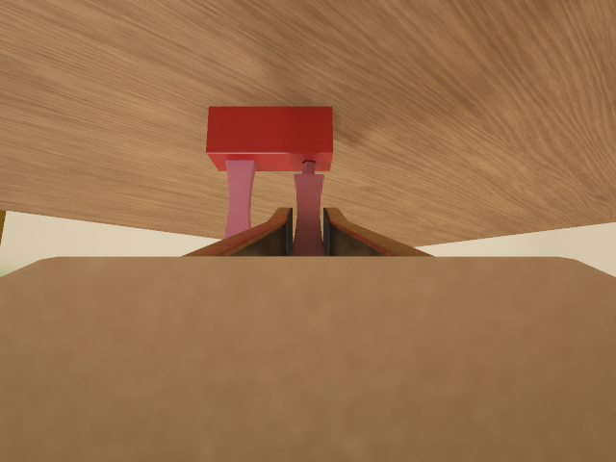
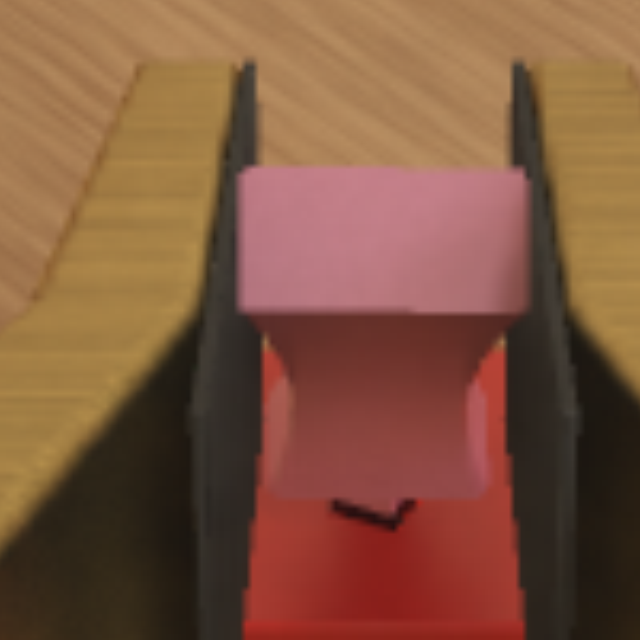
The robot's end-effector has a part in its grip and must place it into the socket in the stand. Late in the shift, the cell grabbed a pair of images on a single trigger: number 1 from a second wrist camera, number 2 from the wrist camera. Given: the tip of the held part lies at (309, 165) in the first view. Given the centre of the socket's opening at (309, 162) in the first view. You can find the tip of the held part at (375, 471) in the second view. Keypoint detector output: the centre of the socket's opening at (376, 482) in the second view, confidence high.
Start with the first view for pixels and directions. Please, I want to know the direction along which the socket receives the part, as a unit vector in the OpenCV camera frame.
[0.00, -0.98, 0.20]
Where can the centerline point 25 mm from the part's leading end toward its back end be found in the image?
(308, 205)
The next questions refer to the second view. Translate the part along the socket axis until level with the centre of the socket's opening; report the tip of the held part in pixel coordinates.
(376, 482)
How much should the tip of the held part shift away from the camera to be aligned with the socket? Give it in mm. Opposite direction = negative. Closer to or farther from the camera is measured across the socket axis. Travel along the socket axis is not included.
0
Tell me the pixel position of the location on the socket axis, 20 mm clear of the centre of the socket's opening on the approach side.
(375, 305)
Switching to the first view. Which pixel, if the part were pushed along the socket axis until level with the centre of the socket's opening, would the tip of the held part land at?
(309, 162)
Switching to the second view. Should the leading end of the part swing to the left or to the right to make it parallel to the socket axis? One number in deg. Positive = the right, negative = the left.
0.5
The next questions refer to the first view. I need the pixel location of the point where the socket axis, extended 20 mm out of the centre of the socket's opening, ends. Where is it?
(309, 201)
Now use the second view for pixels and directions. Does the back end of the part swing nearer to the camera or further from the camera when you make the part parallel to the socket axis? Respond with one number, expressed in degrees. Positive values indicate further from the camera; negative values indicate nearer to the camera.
22.1
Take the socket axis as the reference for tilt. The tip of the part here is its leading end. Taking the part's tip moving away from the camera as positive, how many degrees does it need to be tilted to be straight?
-22.1°
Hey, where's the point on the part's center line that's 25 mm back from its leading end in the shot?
(379, 384)
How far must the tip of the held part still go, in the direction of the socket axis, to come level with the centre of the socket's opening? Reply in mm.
1 mm
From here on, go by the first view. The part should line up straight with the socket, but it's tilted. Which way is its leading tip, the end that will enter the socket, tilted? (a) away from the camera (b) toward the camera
a
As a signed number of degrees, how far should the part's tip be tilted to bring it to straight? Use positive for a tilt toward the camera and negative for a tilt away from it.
+22.1°
